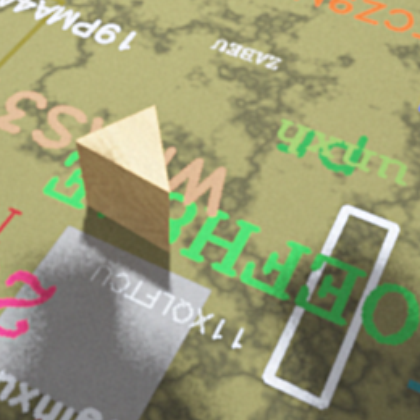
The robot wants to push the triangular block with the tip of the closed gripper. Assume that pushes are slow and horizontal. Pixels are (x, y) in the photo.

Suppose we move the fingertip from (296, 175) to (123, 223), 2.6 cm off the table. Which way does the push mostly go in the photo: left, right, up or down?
left

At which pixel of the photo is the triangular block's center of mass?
(135, 178)

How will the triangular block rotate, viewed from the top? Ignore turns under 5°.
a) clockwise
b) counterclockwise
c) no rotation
a
